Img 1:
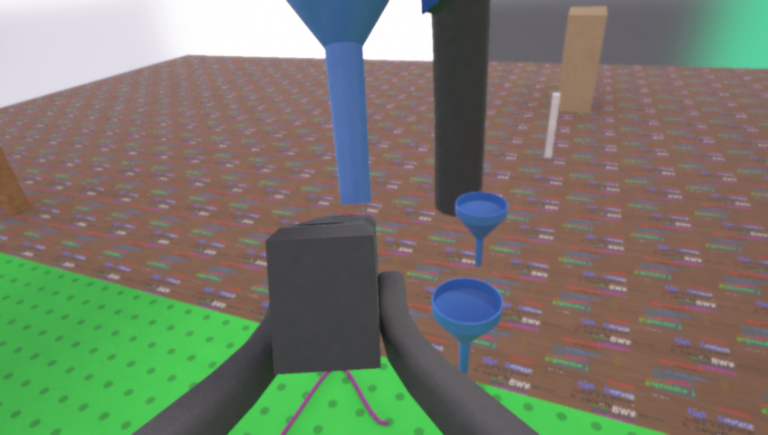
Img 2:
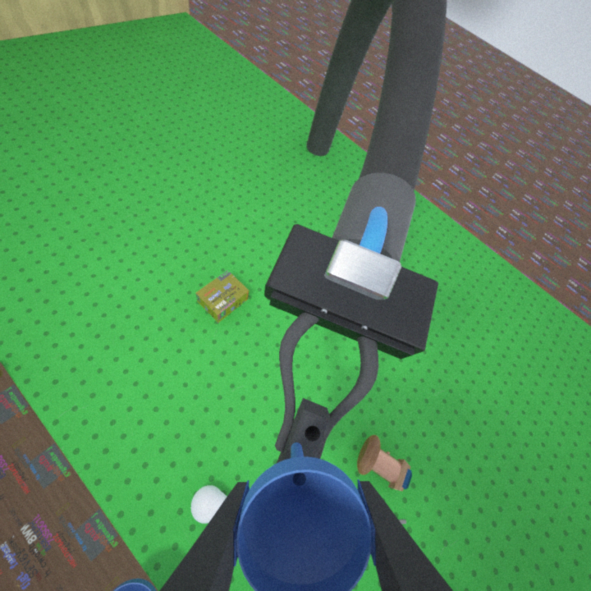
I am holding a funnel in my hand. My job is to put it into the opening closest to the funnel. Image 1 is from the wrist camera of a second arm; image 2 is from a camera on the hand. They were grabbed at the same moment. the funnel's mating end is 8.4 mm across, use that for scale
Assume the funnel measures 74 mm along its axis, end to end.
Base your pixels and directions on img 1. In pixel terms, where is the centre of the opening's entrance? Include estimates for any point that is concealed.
(321, 223)
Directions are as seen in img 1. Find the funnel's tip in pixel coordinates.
(356, 203)
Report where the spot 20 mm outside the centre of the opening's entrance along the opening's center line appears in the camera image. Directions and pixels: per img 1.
(315, 123)
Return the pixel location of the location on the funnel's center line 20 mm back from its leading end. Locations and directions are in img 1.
(348, 112)
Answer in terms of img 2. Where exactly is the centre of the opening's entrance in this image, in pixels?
(312, 433)
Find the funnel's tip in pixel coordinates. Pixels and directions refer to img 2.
(296, 448)
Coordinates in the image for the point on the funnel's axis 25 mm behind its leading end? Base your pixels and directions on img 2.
(298, 469)
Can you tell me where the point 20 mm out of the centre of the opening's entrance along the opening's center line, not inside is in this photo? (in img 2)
(314, 449)
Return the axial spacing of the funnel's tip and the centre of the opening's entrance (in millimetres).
4
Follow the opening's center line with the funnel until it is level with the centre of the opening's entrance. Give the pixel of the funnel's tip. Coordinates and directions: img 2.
(296, 445)
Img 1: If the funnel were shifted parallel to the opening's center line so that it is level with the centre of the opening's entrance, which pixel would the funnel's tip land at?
(357, 220)
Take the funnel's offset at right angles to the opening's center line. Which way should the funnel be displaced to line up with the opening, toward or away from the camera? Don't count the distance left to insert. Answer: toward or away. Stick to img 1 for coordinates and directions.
toward
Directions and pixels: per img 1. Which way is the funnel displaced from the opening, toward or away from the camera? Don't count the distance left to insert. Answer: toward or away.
away
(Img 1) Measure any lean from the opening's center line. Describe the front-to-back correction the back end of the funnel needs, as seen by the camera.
Leaning away from the camera
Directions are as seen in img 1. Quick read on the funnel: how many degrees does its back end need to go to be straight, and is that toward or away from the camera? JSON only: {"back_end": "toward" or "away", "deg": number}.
{"back_end": "away", "deg": 2}
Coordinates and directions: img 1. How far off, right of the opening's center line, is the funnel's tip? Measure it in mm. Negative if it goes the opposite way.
8
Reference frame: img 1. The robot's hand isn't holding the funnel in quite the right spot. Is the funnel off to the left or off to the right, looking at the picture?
It's off to the right.
